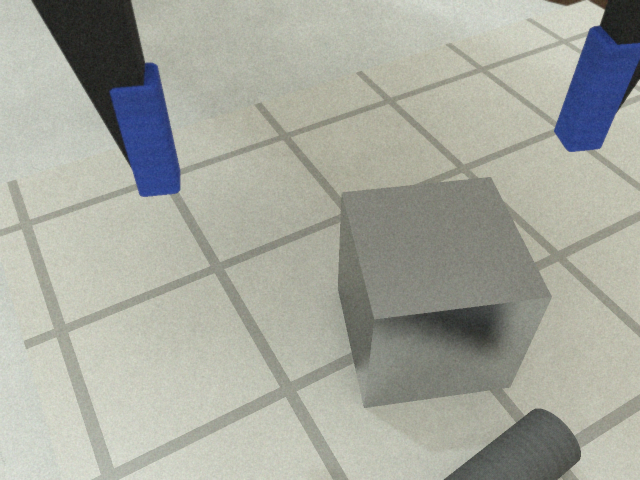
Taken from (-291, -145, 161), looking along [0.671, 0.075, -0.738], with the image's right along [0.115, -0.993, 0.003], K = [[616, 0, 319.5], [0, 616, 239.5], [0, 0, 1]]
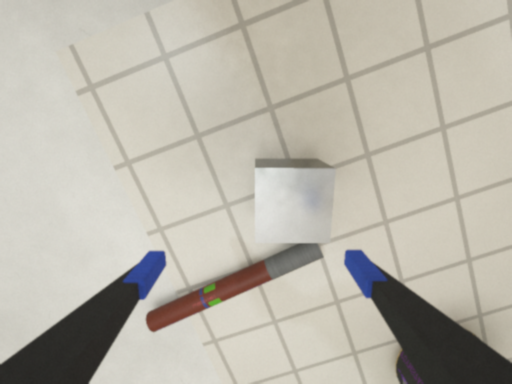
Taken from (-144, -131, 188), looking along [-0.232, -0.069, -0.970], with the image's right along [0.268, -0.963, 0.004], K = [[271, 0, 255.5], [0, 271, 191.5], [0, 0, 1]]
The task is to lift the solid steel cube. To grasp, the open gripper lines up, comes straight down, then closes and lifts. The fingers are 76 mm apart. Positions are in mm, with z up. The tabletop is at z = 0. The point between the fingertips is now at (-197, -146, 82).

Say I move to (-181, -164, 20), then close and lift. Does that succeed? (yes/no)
yes
